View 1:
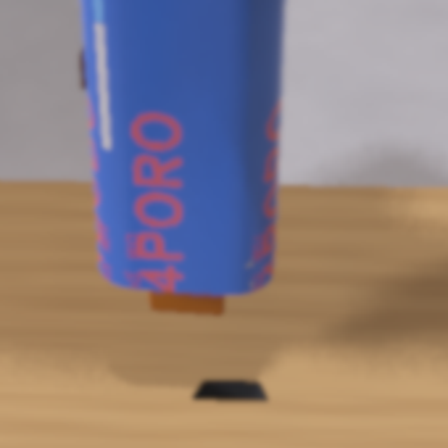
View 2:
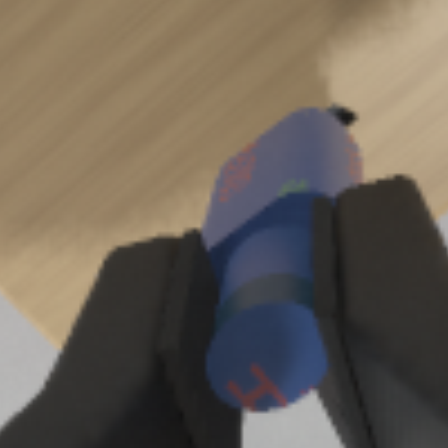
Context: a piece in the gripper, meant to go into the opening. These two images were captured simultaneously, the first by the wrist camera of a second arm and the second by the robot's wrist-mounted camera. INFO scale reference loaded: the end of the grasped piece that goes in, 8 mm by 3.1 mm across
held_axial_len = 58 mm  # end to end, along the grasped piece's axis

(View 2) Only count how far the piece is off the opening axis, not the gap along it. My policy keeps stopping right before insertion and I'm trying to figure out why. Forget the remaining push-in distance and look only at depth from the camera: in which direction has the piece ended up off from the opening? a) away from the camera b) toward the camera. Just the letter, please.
a
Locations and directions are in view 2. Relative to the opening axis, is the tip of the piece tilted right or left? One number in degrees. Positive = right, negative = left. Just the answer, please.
1.0
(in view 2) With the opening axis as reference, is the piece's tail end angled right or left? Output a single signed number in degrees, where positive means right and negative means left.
-1.0
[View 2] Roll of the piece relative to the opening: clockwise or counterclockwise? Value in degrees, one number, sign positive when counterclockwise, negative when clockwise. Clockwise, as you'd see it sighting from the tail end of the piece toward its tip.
-2.5
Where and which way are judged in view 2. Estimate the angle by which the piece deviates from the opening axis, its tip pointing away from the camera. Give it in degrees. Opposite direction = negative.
3.8
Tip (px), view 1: [188, 305]
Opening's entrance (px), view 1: [230, 390]
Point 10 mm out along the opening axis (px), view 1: [228, 318]
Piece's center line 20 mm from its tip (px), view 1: [186, 129]
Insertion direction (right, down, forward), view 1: [0.02, 0.69, 0.72]
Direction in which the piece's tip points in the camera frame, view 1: [-0.01, 0.73, 0.68]
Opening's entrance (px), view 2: [325, 127]
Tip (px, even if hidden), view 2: [289, 162]
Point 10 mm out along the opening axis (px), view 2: [327, 152]
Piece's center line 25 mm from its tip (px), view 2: [282, 227]
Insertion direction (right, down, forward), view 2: [0.03, -0.35, 0.94]
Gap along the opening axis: 10.0 mm
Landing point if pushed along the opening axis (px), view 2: [290, 137]
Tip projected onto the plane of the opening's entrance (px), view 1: [192, 377]
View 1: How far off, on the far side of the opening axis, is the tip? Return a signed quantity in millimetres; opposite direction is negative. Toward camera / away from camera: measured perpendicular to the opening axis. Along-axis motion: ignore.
2.5
